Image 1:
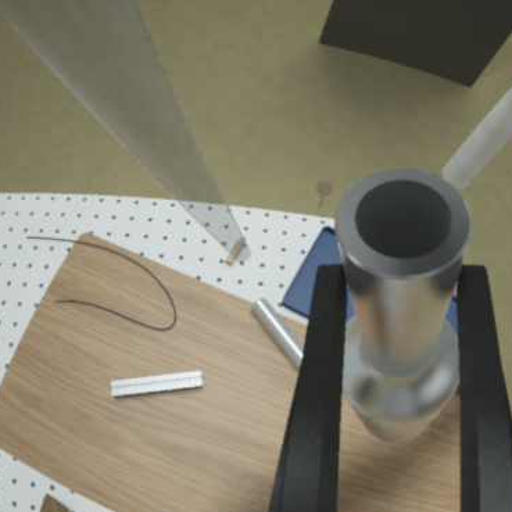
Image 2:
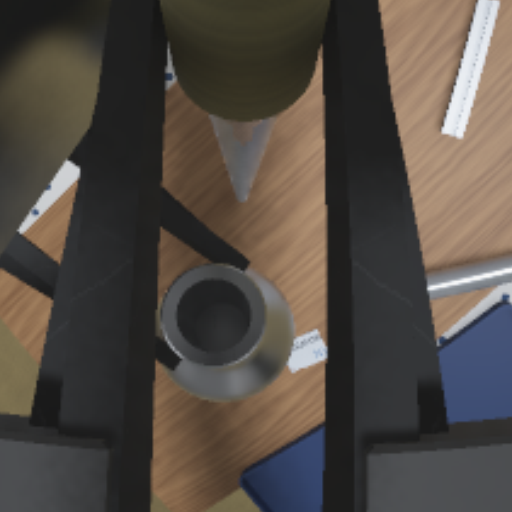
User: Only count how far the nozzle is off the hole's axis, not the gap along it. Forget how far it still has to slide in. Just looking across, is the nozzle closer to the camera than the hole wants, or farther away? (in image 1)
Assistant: closer
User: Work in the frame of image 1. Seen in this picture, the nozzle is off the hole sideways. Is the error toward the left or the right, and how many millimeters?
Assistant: Toward the left, 20.5 mm
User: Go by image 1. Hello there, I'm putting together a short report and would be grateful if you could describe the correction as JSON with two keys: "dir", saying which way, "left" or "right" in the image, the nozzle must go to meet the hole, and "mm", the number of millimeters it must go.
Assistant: {"dir": "right", "mm": 20.5}
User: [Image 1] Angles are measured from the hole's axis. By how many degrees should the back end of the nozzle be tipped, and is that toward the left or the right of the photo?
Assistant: 1.8°, toward the right.
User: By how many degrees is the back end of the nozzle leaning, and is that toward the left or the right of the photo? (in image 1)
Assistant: 1.8°, toward the left.
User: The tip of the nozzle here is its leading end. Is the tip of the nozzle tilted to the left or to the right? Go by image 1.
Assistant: The tip is tilted to the right.
